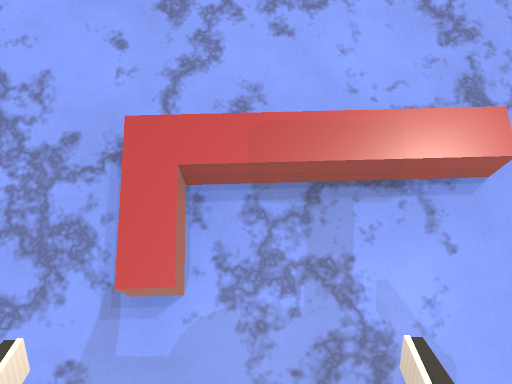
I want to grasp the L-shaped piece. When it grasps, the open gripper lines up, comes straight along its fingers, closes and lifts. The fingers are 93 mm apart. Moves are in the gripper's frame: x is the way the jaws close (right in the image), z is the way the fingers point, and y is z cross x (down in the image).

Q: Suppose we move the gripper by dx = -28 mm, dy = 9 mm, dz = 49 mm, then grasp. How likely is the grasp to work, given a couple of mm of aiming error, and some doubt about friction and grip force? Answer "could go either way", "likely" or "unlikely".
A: could go either way

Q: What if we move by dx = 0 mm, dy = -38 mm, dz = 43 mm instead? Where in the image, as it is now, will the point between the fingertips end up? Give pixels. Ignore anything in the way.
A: (220, 153)

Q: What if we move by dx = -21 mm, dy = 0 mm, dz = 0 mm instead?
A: (128, 353)
